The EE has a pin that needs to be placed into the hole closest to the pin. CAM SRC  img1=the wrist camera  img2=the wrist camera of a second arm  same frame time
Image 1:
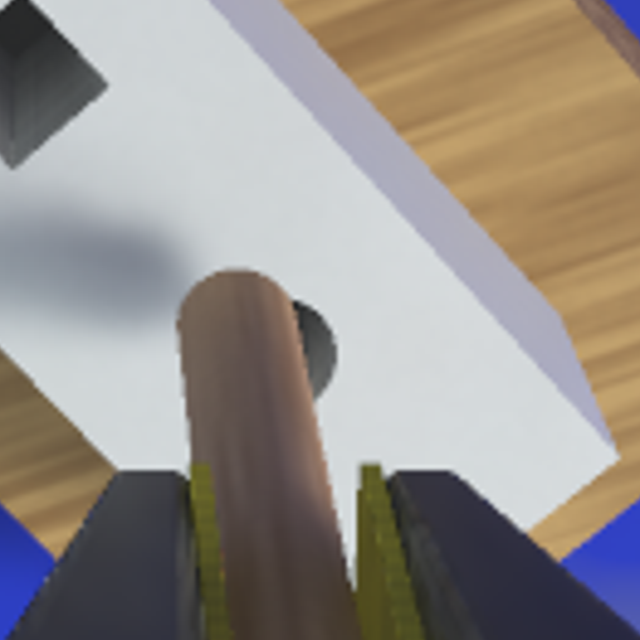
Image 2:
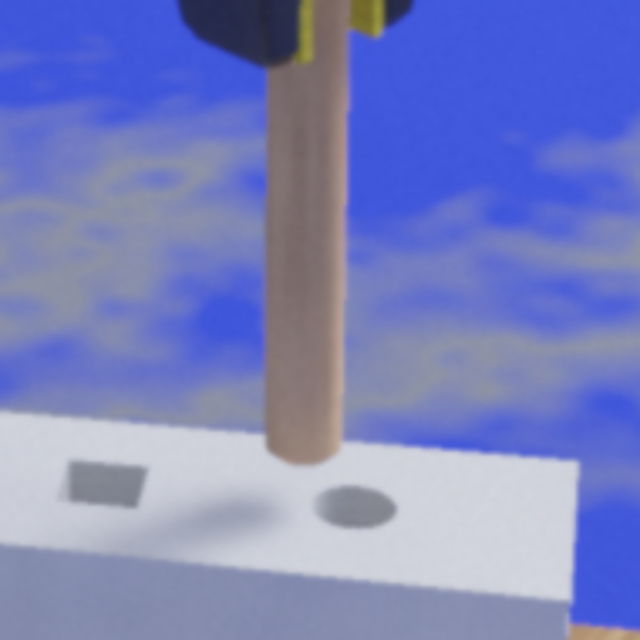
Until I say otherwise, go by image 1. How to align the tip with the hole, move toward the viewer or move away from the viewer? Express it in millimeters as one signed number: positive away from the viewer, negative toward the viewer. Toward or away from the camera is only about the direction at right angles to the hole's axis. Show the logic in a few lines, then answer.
Image 1: tip at (235, 320), hole at (273, 356)
Image 2: tip at (302, 452), hole at (354, 507)
Let g be the gap along the axis, d the offset away from image 1's camera, and s the offset to the right in image 1
s ≈ -1.3 mm
In image 1 it looks -1.8 mm out along the axis: 0.34 g + 0.94 d + 0.01 s = -1.8
In image 2 it looks 3.4 mm out along the axis: 0.85 g - 0.31 d + 0.43 s = 3.4
Solving: g = 3.5 mm, d = -3.2 mm
=> 3.2
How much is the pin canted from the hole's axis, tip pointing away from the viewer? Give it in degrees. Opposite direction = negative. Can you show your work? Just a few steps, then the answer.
Tip at (235, 320)
30 mm back along its center line: (280, 602)
If it were straight, that would be at (280, 602)
The difference has a component of 0.0 px away from the viewer
At about 26.82 px/mm, that's 0.0 / 26.82 = 0.0 mm
Its back end leans asin(0.0 / 30) = 0° that way
=> 0
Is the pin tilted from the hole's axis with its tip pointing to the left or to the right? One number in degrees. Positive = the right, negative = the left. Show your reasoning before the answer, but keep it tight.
Tip at (235, 320)
30 mm back along its center line: (280, 602)
If it were straight, that would be at (280, 602)
The difference has a component of 0.0 px to the left
At about 29.54 px/mm, that's 0.0 / 29.54 = 0.0 mm
Its back end leans asin(0.0 / 30) = 0° that way
=> 0
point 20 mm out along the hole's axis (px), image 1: (305, 531)
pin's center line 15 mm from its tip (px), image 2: (305, 250)
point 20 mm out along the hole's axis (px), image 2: (359, 236)
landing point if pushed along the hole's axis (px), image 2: (302, 498)
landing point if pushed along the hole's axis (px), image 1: (231, 293)
